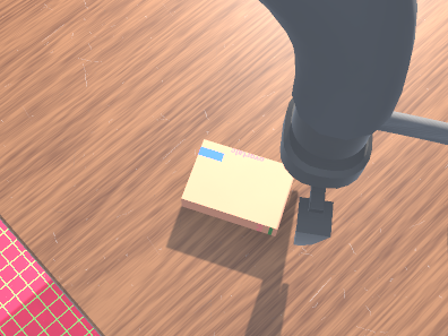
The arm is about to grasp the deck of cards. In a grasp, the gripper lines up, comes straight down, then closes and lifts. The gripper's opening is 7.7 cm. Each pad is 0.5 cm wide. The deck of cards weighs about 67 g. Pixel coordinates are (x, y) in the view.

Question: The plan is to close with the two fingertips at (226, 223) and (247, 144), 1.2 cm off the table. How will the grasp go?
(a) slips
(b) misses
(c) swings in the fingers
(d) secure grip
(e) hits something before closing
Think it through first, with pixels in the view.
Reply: Way in: clear.
The fingers overlap it by 0.5 cm from their tips.
Width at the pads: 5.9 cm
Once gripped, the pads press on it about 5° from head-on.
Weight: about 67 g
Center of mass: (238, 187), 0.3 cm horizontally from the middle of where it's gripped
The pads can hold that.
Answer: d
